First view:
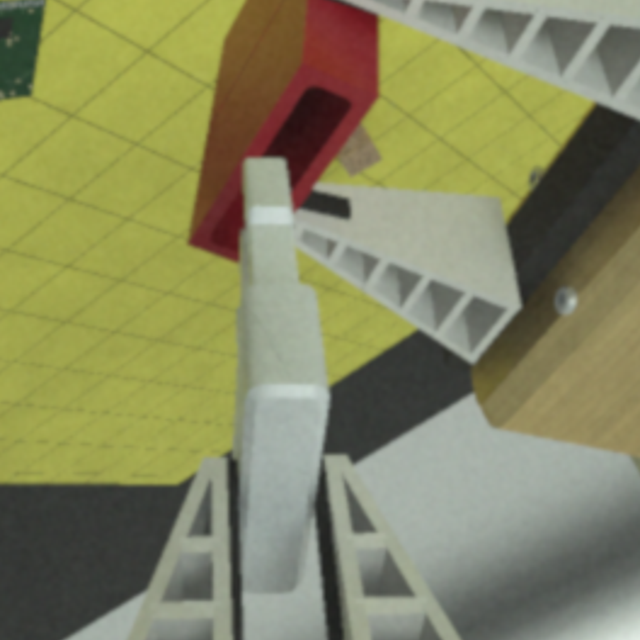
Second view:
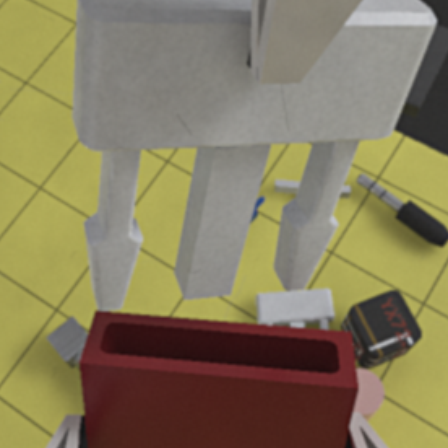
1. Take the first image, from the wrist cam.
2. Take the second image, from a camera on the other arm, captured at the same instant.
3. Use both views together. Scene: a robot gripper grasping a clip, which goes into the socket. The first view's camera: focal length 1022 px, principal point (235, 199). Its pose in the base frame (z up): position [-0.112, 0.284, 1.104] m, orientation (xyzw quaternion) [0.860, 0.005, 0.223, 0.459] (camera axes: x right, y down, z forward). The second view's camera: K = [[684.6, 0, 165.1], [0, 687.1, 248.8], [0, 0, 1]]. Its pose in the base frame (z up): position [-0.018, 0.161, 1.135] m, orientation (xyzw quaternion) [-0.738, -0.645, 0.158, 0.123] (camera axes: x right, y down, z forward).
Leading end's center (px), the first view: (259, 246)
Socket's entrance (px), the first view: (275, 176)
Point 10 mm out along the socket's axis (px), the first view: (270, 224)
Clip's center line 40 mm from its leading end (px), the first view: (275, 478)
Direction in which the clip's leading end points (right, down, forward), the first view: [-0.03, -0.64, 0.77]
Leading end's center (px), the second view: (201, 286)
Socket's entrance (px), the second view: (218, 346)
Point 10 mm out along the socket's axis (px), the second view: (221, 298)
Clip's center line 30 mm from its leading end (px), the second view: (241, 109)
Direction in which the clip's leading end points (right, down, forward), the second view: [-0.13, 0.74, 0.66]
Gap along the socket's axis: 11.9 mm
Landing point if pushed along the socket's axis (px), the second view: (199, 344)
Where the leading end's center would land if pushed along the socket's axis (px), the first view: (265, 189)
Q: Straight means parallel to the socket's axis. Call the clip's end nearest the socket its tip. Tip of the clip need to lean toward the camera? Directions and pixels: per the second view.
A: Yes
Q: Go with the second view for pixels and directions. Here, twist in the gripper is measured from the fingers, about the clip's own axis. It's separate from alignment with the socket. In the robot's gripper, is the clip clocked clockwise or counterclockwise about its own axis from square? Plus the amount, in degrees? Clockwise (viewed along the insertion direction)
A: Clockwise, 1.4 deg
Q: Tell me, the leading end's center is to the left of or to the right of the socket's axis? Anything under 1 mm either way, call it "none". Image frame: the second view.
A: Left
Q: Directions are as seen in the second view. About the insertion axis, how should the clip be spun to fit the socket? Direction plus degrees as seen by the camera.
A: CW 22.2°
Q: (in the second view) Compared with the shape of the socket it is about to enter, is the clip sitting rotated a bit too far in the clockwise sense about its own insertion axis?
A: No
